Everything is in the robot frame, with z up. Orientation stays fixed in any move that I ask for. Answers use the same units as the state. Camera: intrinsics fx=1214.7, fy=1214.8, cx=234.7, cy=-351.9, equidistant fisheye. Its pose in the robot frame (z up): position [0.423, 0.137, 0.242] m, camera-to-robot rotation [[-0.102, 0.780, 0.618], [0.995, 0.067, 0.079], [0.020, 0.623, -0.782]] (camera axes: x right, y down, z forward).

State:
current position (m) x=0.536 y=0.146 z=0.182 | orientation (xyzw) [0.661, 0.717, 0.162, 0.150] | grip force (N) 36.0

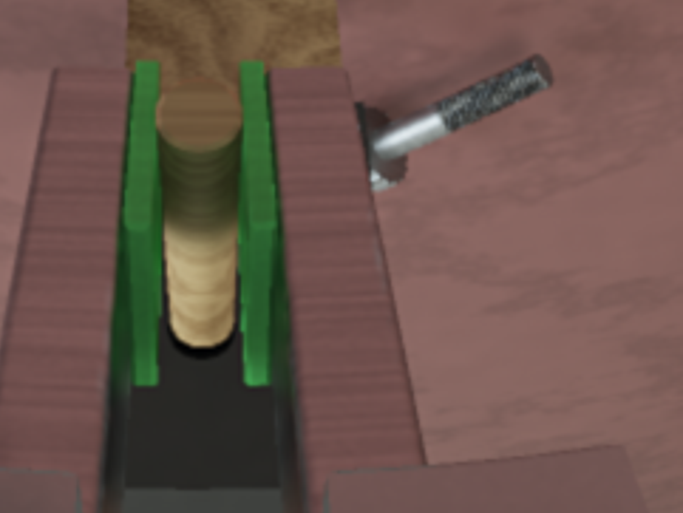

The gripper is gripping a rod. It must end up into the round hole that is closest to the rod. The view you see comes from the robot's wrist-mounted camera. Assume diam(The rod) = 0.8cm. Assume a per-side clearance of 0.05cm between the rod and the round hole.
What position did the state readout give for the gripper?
x=0.536 y=0.146 z=0.182
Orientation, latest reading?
[0.661, 0.717, 0.162, 0.150]
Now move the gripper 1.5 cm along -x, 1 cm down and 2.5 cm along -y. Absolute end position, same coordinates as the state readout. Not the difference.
x=0.521 y=0.121 z=0.172
